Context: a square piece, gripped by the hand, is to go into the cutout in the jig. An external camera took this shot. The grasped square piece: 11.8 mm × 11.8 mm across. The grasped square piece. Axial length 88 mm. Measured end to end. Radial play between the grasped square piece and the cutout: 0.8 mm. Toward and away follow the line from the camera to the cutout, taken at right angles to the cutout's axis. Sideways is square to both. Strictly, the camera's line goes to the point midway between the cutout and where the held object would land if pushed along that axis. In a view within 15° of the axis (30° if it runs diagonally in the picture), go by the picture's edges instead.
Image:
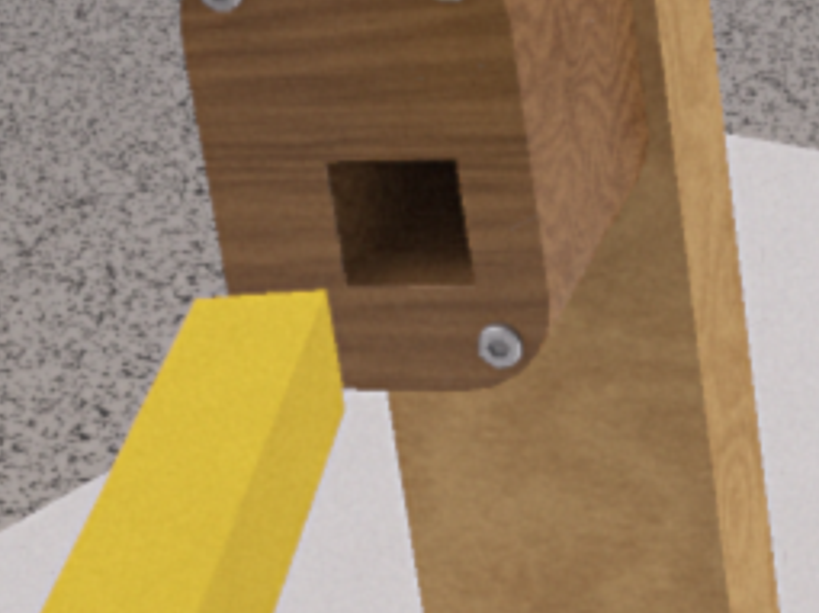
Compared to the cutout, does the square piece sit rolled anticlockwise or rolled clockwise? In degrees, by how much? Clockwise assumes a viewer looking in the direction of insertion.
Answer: clockwise, 1°
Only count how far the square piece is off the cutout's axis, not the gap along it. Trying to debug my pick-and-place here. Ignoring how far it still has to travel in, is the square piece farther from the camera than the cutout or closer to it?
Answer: Farther
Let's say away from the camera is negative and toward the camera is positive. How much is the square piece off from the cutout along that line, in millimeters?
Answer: -2.6 mm
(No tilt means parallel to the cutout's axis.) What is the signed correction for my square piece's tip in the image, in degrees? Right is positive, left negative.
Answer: 8°
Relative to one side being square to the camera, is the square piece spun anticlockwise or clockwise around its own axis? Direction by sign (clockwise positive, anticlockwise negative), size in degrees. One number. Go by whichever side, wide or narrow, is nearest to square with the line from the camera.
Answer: -29
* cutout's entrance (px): (400, 224)
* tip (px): (271, 354)
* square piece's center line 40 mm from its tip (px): (164, 607)
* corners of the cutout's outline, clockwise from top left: (325, 162), (455, 159), (475, 286), (346, 287)
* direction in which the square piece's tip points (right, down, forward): [0.14, -0.36, 0.92]
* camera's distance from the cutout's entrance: 25.6 cm
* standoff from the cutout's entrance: 27.4 mm
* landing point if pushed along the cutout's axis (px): (368, 229)
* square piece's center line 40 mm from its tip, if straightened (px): (84, 593)
